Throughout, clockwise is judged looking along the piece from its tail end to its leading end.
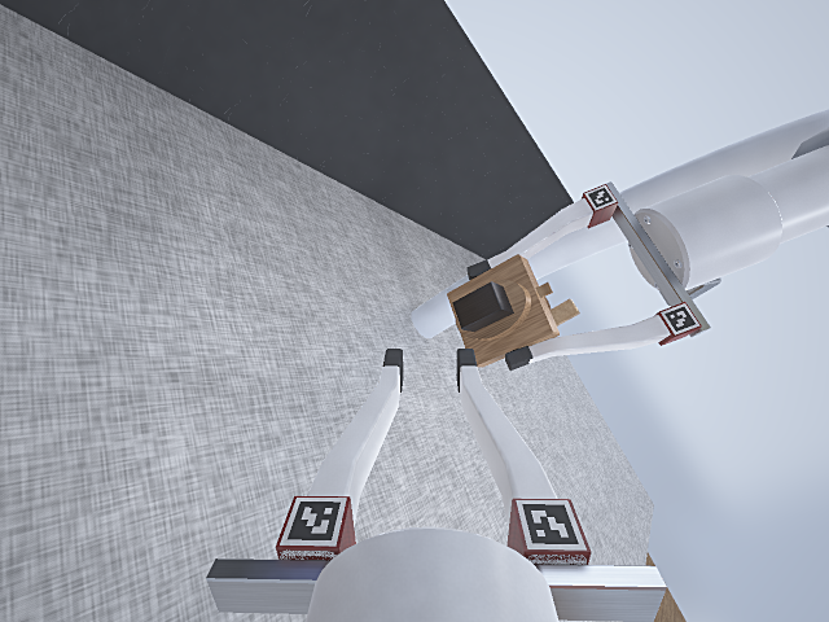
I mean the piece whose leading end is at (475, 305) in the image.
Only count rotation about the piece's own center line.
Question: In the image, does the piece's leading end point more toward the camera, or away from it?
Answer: toward
